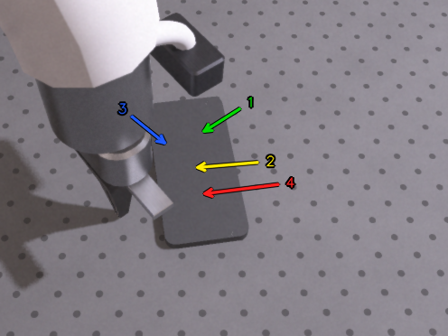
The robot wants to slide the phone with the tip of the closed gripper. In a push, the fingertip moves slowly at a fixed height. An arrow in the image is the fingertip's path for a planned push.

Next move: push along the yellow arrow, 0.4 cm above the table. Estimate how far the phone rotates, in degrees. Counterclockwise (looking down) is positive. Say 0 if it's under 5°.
0
